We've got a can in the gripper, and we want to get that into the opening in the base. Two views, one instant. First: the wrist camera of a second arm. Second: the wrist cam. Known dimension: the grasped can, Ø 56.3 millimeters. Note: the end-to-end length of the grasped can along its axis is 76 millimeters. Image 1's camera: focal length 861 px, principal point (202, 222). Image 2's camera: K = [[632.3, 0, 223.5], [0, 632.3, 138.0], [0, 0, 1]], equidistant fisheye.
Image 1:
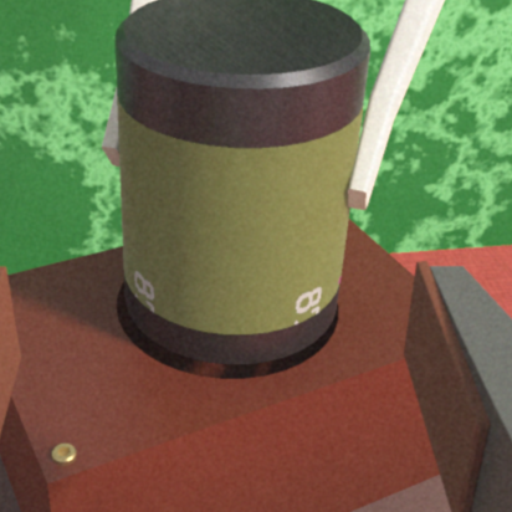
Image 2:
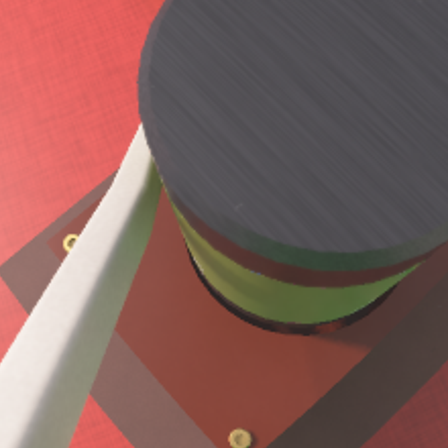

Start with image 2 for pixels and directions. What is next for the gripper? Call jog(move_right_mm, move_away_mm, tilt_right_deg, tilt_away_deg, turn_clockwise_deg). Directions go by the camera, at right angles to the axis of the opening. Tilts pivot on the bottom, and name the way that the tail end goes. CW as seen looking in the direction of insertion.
jog(0.8, 0.3, 0, 0, 0)
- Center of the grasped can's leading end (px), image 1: (230, 297)
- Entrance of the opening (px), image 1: (227, 301)
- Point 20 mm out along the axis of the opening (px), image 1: (230, 240)
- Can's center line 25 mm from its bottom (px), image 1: (234, 219)
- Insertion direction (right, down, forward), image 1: [-0.02, 0.84, 0.55]
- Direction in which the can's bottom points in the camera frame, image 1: [-0.02, 0.84, 0.55]
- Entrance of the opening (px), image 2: (301, 217)
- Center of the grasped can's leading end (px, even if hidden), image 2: (298, 216)
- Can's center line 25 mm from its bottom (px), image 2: (306, 184)
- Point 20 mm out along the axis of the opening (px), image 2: (307, 193)
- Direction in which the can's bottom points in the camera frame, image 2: [0.04, 0.39, 0.92]
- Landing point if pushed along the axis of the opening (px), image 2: (297, 217)
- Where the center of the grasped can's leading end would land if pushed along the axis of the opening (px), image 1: (230, 302)
